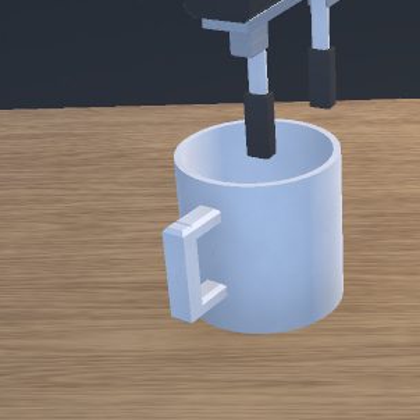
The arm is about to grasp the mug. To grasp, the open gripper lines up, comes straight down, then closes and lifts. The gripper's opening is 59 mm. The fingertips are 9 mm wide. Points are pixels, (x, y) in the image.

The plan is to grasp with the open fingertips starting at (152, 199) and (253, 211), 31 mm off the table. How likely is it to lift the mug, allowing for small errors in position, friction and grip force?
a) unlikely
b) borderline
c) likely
b
